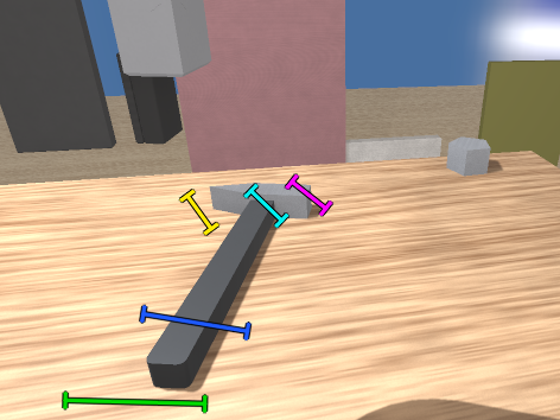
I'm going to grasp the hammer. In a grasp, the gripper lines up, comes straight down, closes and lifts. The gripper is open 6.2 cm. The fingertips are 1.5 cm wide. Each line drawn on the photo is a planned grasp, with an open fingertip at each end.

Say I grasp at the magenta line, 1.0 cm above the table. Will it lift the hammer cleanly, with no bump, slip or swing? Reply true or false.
false
